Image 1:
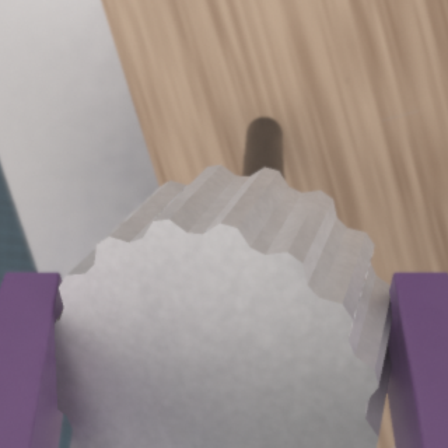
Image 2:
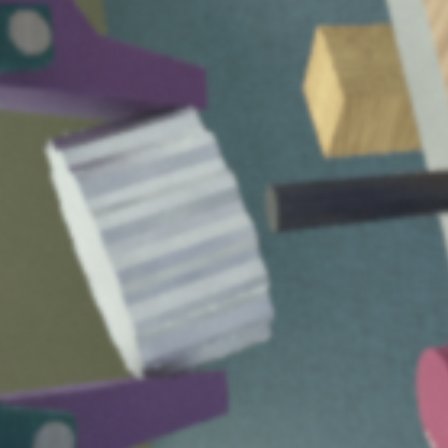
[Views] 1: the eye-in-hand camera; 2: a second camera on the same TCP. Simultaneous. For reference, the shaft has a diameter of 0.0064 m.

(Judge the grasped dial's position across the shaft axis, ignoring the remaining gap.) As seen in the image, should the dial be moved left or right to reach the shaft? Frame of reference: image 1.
Right
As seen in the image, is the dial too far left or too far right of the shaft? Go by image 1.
Too far left
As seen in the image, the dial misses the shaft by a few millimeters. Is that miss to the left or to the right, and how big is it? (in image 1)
To the left, 1 mm
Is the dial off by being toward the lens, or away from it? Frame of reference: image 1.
Away from the lens, 2 mm.
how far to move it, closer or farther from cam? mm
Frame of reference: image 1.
closer, 2 mm
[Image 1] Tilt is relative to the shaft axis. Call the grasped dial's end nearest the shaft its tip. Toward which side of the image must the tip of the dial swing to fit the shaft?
Left
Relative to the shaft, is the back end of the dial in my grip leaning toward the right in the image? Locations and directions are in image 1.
No
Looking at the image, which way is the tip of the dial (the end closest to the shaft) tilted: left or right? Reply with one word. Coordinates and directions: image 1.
right
